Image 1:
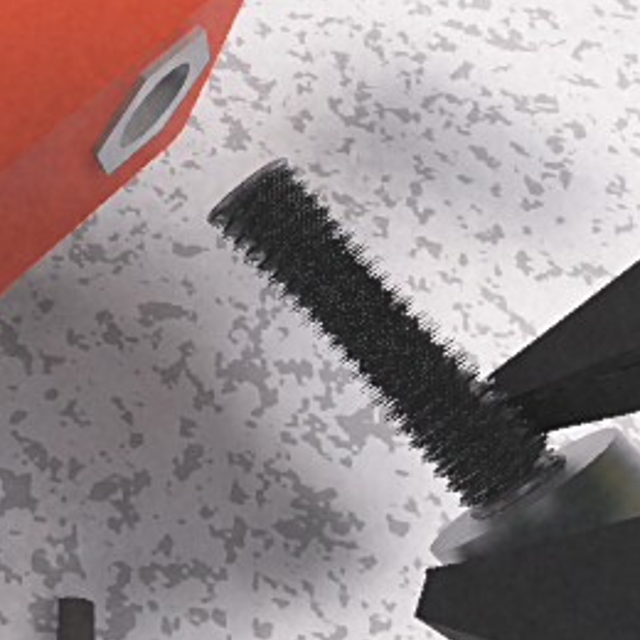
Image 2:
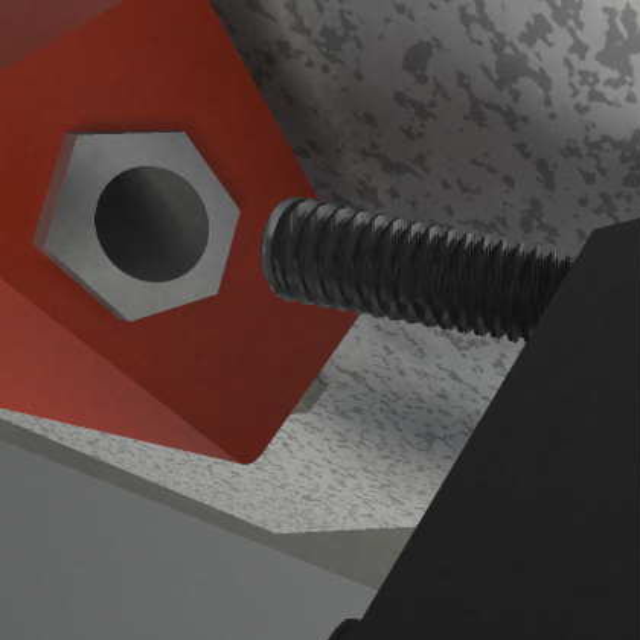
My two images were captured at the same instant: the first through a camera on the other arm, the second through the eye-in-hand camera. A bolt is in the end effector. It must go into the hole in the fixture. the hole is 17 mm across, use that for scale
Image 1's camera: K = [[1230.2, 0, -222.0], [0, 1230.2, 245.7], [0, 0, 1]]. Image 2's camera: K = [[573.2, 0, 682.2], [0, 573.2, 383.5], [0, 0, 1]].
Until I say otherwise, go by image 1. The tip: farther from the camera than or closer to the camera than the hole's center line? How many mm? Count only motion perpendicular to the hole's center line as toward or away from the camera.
0.8 mm farther
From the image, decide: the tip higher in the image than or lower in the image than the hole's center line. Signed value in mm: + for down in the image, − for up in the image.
2.0
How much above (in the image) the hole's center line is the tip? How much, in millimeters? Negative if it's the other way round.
-2.0
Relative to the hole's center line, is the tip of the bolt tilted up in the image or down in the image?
Up
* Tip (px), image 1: (244, 188)
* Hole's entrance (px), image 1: (154, 105)
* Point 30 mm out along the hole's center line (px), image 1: (308, 219)
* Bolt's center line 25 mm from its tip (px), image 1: (356, 310)
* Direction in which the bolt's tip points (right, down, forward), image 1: [-0.56, -0.76, 0.32]
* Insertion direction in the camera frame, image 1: [-0.68, -0.63, 0.38]
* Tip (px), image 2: (291, 248)
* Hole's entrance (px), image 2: (157, 225)
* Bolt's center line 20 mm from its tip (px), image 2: (428, 275)
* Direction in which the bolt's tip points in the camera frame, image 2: [-0.97, -0.18, -0.13]
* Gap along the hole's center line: 19.5 mm
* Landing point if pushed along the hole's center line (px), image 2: (171, 223)
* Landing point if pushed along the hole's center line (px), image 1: (147, 116)
